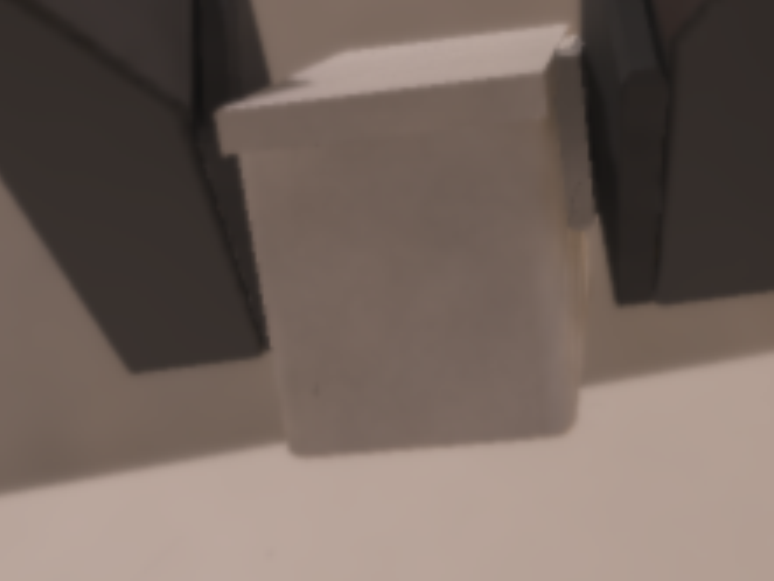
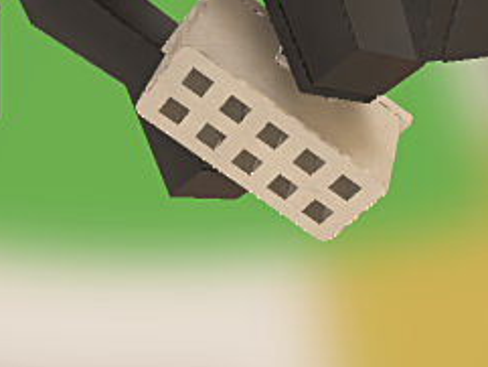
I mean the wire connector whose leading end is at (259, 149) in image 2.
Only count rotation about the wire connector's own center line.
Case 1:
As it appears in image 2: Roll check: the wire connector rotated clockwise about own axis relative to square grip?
No

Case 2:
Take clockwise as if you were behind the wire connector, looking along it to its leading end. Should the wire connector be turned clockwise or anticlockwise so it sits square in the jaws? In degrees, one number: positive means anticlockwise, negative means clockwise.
7

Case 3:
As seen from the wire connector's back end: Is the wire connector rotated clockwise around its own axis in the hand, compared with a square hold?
Yes

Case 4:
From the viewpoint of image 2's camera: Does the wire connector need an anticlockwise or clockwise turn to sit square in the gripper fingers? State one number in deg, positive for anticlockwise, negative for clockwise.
-7
